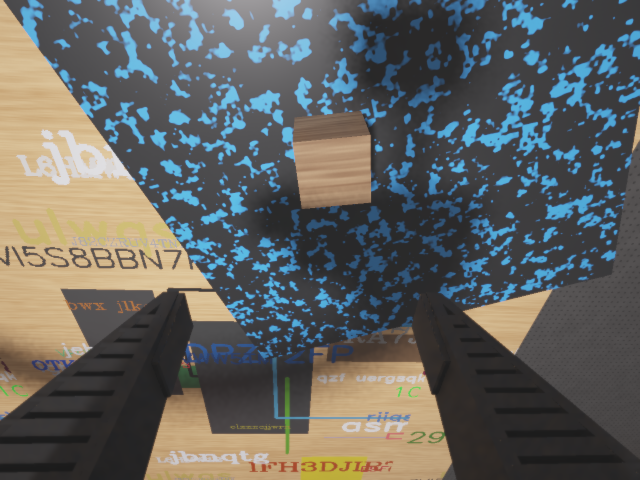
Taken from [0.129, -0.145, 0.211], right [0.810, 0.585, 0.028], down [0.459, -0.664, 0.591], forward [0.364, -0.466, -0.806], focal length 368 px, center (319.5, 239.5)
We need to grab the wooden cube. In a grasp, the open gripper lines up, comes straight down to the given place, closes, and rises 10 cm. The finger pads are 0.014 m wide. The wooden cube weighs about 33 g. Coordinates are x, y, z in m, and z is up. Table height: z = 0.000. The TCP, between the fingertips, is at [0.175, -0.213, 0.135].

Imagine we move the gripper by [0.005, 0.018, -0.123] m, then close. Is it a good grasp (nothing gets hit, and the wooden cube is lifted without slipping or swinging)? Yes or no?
Yes
